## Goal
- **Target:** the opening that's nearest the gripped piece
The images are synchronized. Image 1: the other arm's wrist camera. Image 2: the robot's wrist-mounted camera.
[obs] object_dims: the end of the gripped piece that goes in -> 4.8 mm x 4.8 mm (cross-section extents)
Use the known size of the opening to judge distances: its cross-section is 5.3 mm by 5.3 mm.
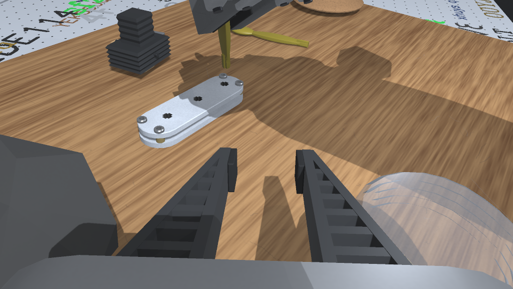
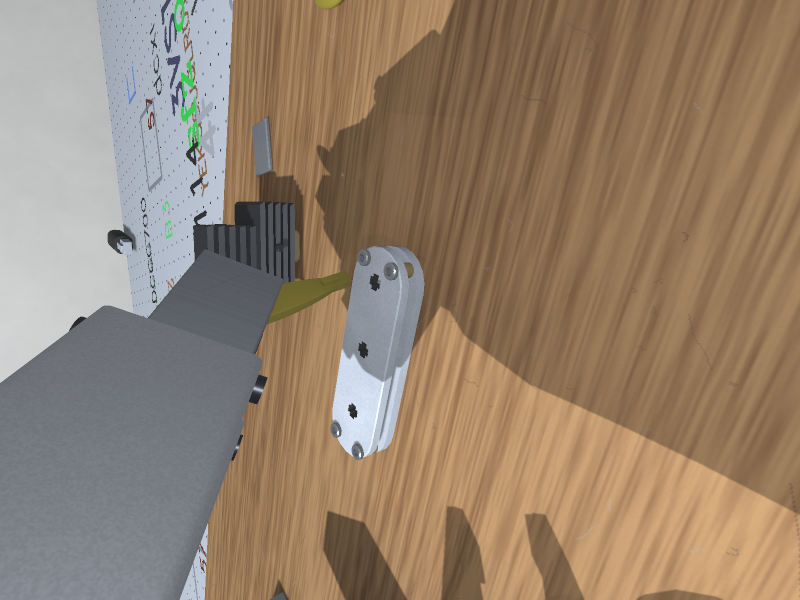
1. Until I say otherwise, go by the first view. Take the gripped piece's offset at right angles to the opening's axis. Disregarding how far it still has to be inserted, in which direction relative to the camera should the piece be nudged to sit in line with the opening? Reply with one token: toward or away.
toward

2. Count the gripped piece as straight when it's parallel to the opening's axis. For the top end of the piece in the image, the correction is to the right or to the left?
right

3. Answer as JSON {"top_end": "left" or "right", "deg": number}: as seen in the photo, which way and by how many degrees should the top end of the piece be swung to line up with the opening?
{"top_end": "right", "deg": 3}

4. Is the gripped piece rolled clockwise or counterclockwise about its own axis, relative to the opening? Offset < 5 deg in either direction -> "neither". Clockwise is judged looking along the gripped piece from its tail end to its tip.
clockwise

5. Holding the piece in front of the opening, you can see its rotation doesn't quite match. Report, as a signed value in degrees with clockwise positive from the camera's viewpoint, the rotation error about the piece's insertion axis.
+19 degrees

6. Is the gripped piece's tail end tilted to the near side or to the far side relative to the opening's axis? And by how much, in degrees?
11 deg to the near side
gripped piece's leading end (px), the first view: (226,66)
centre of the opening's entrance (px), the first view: (224,83)
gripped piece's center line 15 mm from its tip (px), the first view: (225,47)
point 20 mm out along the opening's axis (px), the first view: (224,55)
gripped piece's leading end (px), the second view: (346,278)
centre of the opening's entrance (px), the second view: (375,282)
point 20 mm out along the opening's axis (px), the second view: (323,286)
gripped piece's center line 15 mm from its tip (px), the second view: (306,292)
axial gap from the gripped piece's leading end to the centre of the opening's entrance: 11.8 mm
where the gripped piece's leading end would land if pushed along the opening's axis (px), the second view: (375,276)
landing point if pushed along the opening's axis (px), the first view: (226,82)
